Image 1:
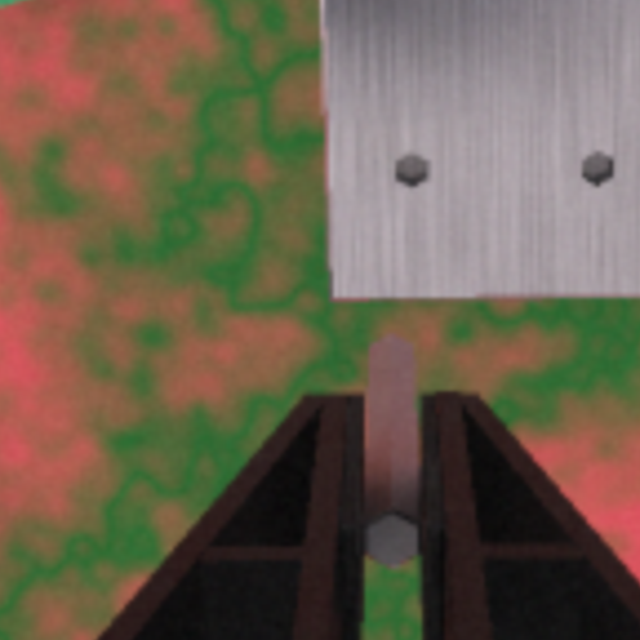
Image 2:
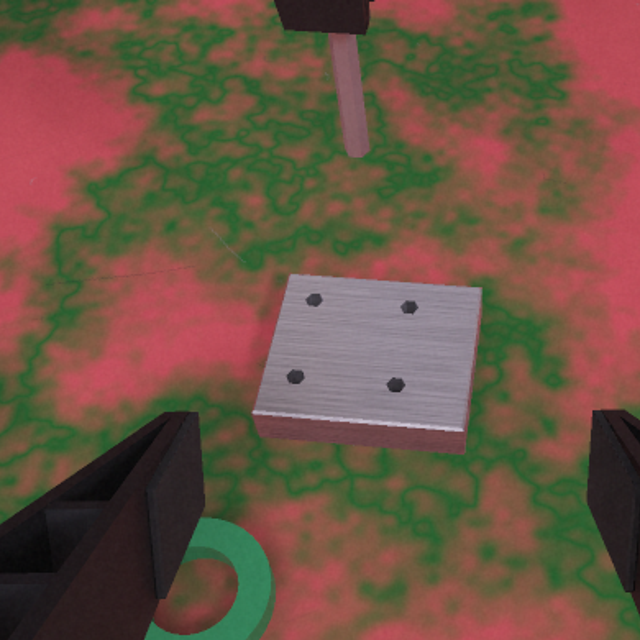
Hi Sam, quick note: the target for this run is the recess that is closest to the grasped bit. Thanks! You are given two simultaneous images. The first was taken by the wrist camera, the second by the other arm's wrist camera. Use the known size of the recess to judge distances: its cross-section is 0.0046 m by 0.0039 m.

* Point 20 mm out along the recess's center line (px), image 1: x=414, y=209
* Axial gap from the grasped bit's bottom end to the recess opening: 73.1 mm
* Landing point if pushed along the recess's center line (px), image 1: x=390, y=163
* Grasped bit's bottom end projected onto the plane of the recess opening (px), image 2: x=390, y=393
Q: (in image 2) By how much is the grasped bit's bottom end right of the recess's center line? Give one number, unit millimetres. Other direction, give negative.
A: -1.5
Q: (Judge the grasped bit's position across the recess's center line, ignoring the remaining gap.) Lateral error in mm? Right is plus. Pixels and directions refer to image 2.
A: -1.5 mm
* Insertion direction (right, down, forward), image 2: [0.02, 0.55, 0.83]
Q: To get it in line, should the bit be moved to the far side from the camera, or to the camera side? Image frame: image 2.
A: To the far side from the camera, 2.2 mm.
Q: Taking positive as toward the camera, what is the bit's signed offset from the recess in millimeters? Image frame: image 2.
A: +2.2 mm
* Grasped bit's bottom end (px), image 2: x=357, y=150
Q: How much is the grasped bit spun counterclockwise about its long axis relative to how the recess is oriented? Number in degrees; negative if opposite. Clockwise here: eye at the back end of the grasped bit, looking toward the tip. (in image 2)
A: -1
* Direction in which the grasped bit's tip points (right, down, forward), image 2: [0.02, 0.55, 0.83]
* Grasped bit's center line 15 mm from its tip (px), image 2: x=347, y=76
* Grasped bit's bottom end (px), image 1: x=391, y=356
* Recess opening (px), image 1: x=411, y=170
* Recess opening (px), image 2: x=395, y=385
